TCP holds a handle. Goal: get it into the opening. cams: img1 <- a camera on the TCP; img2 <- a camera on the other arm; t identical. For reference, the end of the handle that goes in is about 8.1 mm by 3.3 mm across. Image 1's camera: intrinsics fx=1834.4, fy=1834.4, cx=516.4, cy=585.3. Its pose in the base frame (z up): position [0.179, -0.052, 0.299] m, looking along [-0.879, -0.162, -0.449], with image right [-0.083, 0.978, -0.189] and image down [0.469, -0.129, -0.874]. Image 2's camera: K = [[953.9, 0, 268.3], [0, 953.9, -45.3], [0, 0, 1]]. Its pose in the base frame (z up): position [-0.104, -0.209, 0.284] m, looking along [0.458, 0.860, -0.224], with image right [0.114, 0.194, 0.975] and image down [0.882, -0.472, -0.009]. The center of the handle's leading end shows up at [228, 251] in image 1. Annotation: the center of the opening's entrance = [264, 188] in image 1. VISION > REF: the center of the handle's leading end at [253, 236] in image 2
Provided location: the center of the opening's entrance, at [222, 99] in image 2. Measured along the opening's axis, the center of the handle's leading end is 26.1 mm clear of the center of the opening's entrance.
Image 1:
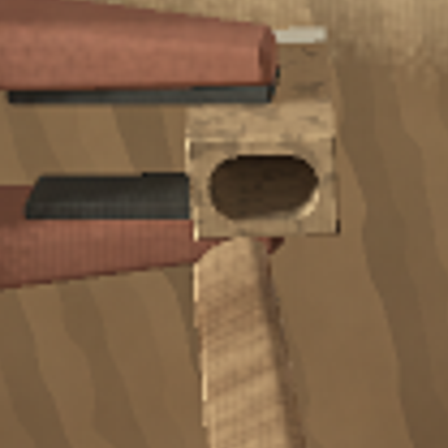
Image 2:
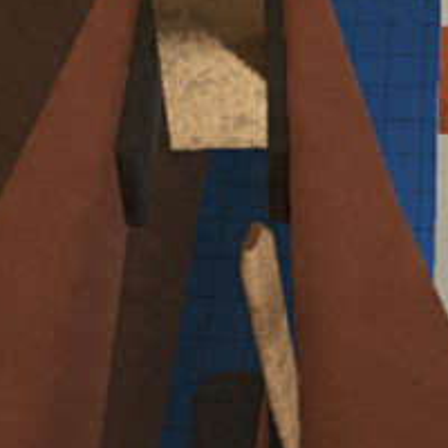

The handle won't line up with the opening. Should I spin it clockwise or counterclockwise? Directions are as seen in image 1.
Spin it 21.8° clockwise.

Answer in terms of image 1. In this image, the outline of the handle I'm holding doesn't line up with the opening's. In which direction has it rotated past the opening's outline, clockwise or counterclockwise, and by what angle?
Counterclockwise, 21.8°.

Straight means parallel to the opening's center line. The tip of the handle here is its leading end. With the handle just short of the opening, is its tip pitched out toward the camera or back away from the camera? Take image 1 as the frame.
Back away from the camera

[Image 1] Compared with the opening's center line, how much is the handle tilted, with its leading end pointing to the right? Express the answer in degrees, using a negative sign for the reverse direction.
-3.4

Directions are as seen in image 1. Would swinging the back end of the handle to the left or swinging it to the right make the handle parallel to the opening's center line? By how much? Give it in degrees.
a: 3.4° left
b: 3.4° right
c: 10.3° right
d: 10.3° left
a

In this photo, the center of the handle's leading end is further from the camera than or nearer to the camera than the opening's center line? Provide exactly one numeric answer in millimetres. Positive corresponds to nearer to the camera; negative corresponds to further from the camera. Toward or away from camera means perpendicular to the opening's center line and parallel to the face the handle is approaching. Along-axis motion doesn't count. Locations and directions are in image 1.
+3.0

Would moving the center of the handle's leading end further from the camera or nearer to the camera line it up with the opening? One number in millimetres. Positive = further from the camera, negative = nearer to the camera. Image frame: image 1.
+3.0

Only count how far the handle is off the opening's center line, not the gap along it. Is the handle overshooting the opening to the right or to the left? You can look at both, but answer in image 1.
left

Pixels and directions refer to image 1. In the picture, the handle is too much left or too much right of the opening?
Too much left
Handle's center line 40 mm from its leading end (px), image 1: [249, 401]
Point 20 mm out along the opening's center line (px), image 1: [264, 256]
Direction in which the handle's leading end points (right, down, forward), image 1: [-0.18, -0.48, 0.86]
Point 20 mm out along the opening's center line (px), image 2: [229, 192]
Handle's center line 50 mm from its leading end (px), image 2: [281, 380]
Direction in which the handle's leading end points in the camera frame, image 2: [-0.09, -0.73, -0.68]
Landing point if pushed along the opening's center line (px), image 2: [247, 118]
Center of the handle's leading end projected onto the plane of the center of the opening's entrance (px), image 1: [231, 162]

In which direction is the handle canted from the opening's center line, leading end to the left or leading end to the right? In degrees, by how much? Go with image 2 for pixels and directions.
Left, 4.4°

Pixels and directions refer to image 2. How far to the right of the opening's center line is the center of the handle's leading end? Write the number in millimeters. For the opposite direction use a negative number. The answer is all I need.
+3.1

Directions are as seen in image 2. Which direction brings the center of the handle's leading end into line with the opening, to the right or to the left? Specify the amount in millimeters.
Left, 3.1 mm

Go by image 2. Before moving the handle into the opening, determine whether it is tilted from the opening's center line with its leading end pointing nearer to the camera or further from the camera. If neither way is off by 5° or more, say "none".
none
